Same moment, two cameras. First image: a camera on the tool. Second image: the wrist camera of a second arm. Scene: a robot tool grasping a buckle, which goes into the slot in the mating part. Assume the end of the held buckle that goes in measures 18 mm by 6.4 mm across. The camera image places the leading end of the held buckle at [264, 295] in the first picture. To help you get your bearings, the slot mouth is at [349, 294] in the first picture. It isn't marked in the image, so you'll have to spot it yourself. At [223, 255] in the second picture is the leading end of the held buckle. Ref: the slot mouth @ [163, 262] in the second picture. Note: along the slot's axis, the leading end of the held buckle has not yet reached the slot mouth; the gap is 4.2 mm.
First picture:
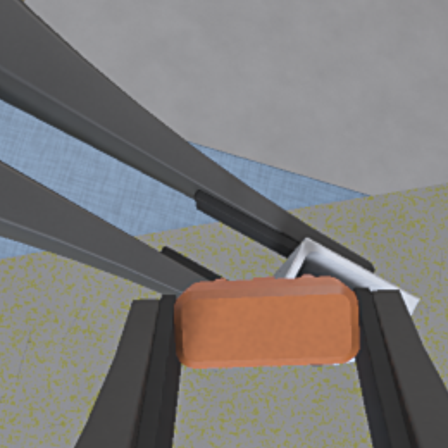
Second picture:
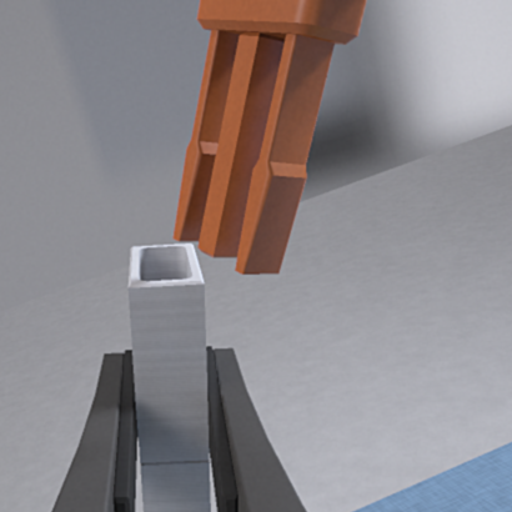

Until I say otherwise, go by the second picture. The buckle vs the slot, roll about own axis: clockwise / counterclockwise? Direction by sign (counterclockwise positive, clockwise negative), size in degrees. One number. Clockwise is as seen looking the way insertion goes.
31.2
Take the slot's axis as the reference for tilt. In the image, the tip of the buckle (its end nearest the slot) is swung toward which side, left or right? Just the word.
left
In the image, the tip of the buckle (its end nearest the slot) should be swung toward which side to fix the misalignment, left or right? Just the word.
right
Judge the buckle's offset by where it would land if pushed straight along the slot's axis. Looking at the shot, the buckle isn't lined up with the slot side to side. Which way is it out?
Right
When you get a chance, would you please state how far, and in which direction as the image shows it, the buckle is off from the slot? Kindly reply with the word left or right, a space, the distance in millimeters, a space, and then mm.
right 8.8 mm
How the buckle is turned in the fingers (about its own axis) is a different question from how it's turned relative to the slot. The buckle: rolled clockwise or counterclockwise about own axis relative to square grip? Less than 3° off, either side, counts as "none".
none
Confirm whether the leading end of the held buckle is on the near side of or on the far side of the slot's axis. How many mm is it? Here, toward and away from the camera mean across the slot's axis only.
12.5 mm to the near side
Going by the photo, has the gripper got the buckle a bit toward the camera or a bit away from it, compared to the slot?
A bit toward the camera, 12.5 mm.
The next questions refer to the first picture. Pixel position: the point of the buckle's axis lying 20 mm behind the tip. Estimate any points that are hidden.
[265, 307]
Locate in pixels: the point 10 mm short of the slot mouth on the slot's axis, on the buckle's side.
[361, 287]
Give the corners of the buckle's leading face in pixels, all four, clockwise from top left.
[215, 278], [312, 274], [313, 313], [217, 316]
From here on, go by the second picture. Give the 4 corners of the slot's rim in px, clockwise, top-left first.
[138, 247], [185, 245], [193, 278], [138, 281]
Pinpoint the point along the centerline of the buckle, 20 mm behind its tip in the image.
[254, 105]
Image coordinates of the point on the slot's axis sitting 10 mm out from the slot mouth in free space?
[160, 199]
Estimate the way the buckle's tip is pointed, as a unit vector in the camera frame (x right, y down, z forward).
[-0.16, 0.93, 0.32]
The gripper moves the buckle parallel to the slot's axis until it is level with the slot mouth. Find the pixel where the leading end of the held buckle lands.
[223, 284]
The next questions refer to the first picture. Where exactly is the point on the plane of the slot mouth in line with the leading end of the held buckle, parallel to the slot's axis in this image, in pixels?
[262, 298]
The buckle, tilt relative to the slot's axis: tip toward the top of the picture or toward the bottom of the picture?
Up
